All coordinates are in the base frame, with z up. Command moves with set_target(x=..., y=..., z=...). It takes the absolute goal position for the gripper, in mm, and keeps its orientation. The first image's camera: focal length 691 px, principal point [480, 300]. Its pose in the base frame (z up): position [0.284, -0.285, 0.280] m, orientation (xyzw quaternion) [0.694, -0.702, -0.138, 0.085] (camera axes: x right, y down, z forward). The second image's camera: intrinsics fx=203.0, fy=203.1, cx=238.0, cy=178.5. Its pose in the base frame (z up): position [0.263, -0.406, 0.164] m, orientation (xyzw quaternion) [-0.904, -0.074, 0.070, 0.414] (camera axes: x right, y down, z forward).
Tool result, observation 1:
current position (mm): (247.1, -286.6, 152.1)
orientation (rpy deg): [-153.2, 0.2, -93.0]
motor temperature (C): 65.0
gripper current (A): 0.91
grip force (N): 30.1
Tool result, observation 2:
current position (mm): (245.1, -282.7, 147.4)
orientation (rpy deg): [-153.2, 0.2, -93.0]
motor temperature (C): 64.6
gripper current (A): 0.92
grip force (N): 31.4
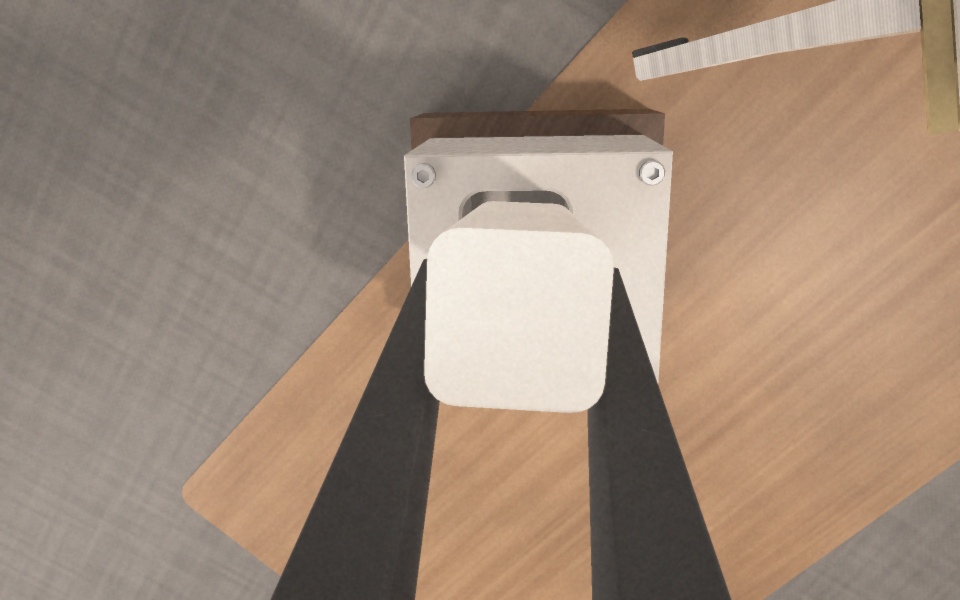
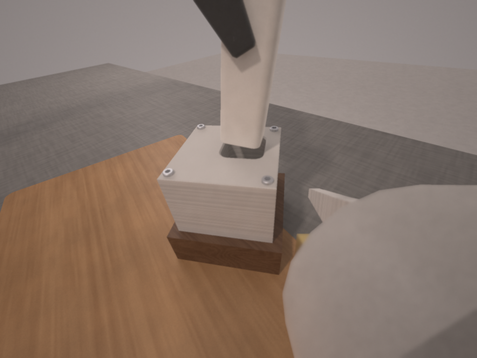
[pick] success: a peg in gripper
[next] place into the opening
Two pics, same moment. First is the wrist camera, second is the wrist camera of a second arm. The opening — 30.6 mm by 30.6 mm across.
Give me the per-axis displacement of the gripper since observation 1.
(-2.0, 3.9, -4.7)
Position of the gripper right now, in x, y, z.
(245.1, -282.7, 147.4)
